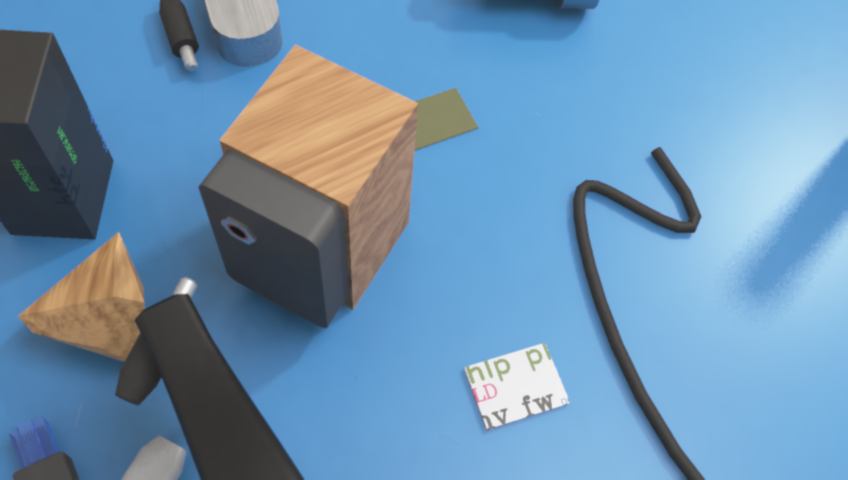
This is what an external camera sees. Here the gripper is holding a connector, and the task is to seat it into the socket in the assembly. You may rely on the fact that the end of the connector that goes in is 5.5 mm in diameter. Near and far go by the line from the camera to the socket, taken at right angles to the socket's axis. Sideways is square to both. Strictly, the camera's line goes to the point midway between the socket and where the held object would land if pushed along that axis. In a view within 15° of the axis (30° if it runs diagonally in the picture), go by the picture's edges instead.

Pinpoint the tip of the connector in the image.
(190, 280)

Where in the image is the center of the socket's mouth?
(237, 231)

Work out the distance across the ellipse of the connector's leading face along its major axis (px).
13

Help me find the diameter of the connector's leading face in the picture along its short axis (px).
3

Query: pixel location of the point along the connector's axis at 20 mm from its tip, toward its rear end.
(159, 338)

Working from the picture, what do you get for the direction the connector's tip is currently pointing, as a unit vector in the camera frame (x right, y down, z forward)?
[0.36, -0.85, 0.39]

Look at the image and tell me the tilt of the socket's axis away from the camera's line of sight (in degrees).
71

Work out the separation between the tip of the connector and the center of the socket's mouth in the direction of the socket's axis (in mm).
21.2

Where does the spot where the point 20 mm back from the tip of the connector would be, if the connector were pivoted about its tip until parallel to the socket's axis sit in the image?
(150, 333)

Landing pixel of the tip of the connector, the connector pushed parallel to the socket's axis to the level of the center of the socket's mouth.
(229, 227)

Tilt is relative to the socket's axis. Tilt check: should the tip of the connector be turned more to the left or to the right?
right

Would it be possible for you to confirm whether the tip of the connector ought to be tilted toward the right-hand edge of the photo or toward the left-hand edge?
It ought to be tilted toward the right-hand edge.
